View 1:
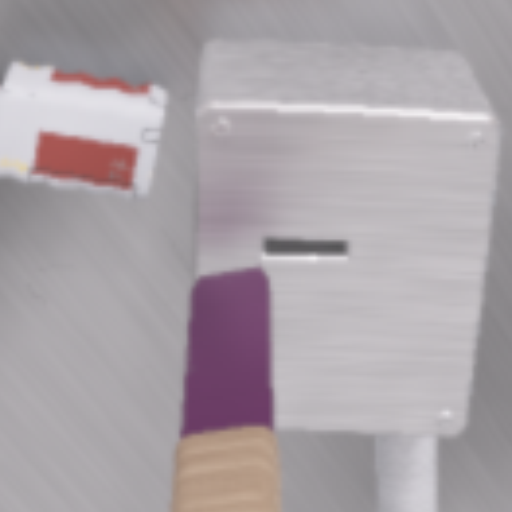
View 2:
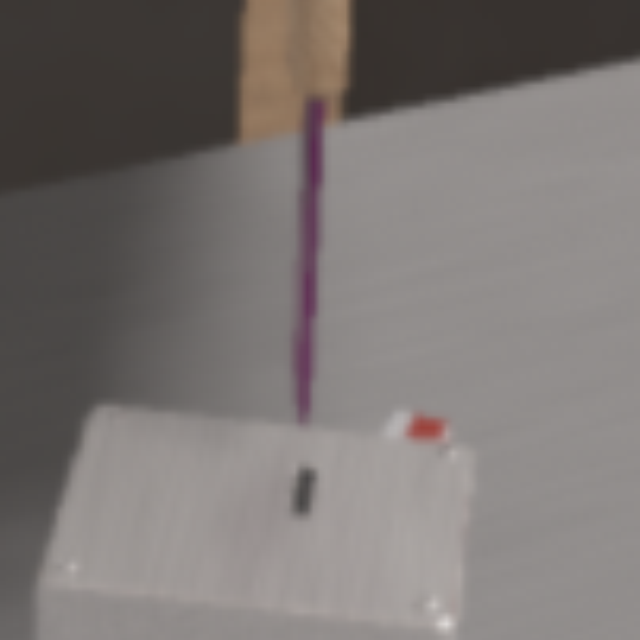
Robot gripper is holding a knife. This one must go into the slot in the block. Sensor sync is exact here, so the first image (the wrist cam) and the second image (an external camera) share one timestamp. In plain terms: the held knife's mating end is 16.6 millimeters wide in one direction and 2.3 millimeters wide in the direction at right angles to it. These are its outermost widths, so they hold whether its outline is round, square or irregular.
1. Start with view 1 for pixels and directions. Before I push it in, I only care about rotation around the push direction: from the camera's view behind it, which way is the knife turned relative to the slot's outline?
Counterclockwise
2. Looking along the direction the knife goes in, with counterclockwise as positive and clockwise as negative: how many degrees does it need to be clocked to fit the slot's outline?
-12°
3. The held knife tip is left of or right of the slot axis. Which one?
left
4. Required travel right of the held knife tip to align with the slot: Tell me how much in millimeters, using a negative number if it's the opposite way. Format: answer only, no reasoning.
16.6
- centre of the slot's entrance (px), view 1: (306, 248)
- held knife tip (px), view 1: (230, 273)
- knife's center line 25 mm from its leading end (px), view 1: (230, 323)
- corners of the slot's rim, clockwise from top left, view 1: (264, 238), (348, 242), (347, 258), (263, 255)
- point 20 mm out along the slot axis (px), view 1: (310, 284)
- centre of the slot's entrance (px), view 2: (302, 490)
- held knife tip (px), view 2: (299, 410)
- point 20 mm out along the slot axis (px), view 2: (308, 406)
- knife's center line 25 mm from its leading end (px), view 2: (304, 305)
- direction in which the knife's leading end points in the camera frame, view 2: [-0.04, 0.87, 0.50]
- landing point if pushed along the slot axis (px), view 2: (297, 445)
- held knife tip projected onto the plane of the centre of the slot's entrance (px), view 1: (230, 258)
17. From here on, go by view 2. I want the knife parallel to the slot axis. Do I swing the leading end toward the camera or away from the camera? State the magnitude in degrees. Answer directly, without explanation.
0 deg
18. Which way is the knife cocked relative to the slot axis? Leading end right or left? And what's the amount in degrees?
1 deg right
